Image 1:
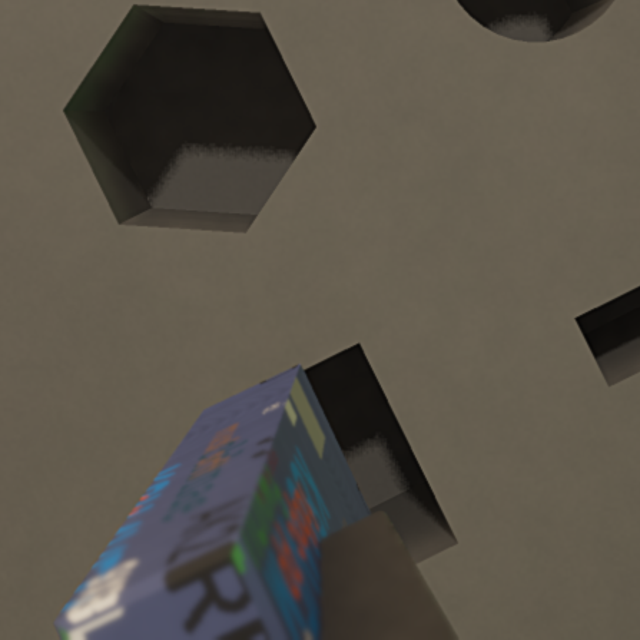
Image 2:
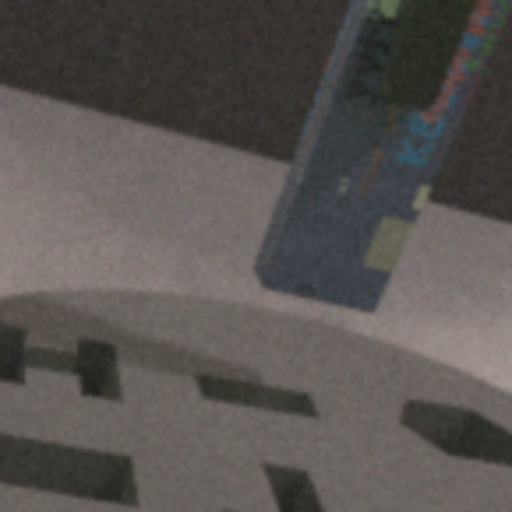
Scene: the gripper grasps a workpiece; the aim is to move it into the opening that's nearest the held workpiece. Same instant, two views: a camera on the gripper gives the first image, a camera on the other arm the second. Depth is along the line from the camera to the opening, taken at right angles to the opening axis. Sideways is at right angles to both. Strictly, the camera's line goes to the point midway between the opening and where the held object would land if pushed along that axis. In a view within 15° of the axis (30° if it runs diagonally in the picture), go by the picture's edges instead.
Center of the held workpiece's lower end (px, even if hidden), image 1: [304, 496]
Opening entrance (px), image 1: [360, 466]
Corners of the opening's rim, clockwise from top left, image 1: [263, 389], [359, 342], [458, 543], [361, 590]
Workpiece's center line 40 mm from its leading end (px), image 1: [282, 610]
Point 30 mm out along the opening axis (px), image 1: [367, 537]
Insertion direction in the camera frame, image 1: [0.01, 0.02, 1.00]
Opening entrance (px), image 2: [256, 395]
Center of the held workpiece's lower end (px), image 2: [311, 292]
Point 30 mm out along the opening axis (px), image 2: [296, 278]
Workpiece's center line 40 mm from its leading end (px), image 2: [382, 118]
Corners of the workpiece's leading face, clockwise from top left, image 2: [254, 273], [358, 296], [369, 313], [262, 288]
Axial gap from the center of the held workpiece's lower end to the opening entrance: 26 mm
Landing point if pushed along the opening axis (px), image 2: [276, 390]
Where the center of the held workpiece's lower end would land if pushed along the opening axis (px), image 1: [307, 441]
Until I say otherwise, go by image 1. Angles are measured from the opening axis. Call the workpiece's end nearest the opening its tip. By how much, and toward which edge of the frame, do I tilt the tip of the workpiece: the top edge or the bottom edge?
2.4° toward the top edge
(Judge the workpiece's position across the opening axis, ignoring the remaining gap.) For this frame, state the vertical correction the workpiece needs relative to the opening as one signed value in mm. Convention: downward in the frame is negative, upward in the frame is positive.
-3 mm
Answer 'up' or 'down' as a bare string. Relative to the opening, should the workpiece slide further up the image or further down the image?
down
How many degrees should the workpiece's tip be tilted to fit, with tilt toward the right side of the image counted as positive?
-1.6°
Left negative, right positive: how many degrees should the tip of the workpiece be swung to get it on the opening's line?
-1.6°
